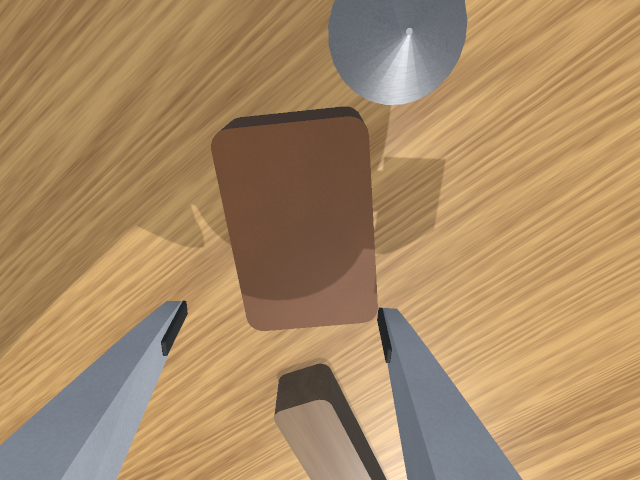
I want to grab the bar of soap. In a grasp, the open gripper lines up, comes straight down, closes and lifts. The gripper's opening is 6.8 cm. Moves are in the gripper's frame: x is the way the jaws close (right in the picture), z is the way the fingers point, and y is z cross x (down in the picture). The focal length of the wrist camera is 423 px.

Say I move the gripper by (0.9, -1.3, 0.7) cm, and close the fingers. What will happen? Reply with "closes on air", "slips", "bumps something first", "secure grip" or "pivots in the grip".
closes on air

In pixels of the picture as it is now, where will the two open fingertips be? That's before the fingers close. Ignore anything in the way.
(215, 266) and (403, 273)

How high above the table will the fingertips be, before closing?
3.0 cm

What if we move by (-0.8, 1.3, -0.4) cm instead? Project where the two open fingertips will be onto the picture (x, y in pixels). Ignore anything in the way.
(164, 342) and (352, 348)

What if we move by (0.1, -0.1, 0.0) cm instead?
(190, 303) and (381, 310)

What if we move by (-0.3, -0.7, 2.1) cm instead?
(192, 261) and (364, 267)
